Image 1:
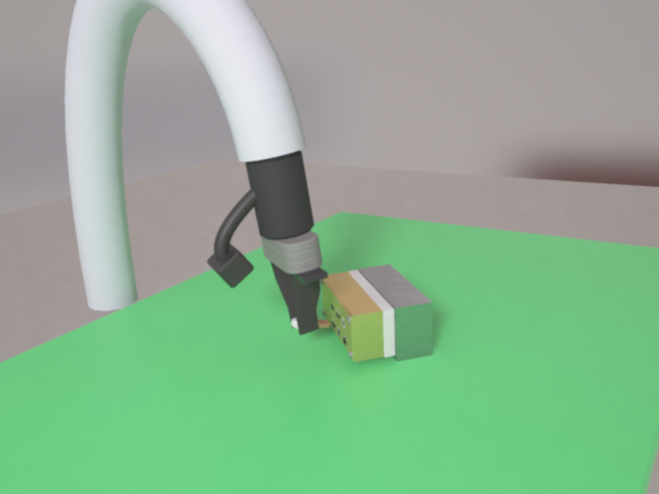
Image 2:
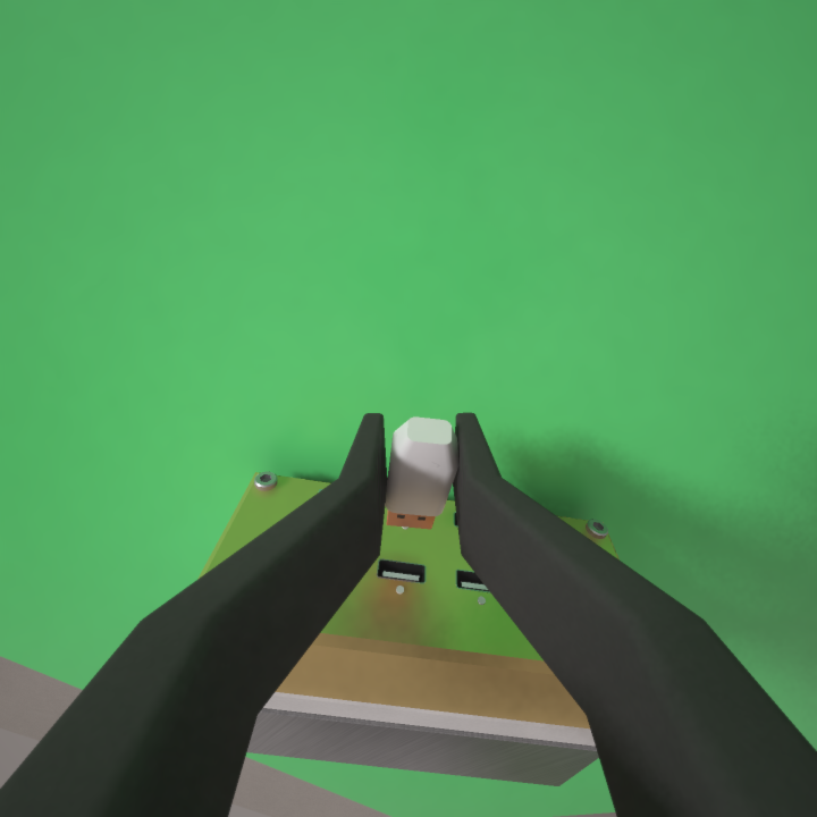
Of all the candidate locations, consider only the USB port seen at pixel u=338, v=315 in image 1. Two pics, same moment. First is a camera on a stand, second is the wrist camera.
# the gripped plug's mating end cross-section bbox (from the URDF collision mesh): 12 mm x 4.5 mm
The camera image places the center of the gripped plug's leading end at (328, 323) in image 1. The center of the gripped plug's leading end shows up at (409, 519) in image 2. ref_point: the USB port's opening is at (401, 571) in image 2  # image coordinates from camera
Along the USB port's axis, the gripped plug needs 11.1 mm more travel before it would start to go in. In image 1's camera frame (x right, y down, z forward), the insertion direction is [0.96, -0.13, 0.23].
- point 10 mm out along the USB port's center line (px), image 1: (328, 316)
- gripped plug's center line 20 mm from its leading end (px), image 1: (309, 323)
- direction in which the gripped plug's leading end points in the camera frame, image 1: [0.95, 0.06, 0.31]
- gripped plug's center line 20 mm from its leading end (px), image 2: (418, 479)
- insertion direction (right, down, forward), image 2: [-0.16, 0.81, 0.57]
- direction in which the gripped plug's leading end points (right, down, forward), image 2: [-0.12, 0.68, 0.73]
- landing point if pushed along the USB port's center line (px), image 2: (403, 545)
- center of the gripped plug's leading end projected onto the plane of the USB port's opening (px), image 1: (338, 322)
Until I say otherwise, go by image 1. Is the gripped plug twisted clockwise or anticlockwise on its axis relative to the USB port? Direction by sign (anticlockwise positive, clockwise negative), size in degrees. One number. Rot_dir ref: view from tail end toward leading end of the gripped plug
2
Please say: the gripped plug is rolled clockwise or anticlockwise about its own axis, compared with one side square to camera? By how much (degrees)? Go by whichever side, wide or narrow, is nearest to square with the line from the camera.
Unclear from this view: probably between 51 deg clockwise and 11 deg clockwise. I'd look again from closer, or from another side.
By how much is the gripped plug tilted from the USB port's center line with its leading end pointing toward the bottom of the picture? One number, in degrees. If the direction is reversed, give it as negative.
10
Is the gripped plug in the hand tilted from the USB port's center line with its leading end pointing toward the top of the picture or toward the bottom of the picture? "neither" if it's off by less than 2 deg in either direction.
down
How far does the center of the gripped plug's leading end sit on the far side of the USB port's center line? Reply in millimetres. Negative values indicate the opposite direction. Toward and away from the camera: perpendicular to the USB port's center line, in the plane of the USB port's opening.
3.4
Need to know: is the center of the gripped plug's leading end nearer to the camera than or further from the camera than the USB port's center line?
further
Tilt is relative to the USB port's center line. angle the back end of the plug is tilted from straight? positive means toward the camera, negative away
+6°
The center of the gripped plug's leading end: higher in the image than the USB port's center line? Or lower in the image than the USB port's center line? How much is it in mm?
lower, 7.3 mm
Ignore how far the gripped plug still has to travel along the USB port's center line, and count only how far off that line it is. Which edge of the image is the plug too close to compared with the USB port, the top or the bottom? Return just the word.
bottom
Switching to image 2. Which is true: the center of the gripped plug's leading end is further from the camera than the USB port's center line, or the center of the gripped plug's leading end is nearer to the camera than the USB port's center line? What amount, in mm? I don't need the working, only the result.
further, 8.0 mm
